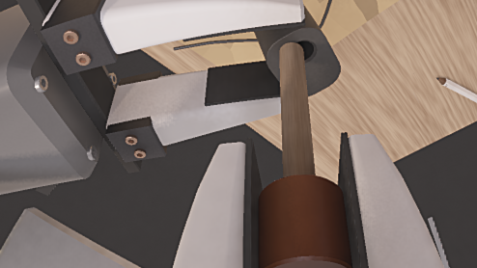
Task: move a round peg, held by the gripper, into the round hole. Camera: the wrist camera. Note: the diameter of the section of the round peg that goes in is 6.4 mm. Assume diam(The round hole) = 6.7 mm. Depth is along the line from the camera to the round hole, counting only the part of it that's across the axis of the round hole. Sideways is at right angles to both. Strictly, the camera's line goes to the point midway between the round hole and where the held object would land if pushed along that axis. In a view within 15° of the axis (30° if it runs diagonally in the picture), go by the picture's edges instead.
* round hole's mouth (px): (303, 52)
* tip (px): (291, 52)
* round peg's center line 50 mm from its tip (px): (301, 208)
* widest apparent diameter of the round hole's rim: 24 px
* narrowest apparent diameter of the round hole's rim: 19 px
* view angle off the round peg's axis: 35°
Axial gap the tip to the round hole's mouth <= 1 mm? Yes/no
yes
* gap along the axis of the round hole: 0.8 mm
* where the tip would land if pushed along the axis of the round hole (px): (290, 50)
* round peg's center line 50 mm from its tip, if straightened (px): (361, 196)
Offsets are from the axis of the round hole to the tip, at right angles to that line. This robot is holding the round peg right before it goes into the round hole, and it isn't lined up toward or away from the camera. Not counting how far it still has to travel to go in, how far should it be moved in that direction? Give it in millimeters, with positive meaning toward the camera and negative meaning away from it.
-2.4 mm
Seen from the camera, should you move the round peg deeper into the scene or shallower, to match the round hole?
Deeper
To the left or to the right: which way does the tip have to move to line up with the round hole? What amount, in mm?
right, 2.8 mm
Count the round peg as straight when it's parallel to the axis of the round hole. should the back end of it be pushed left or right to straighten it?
right
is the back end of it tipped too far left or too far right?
left
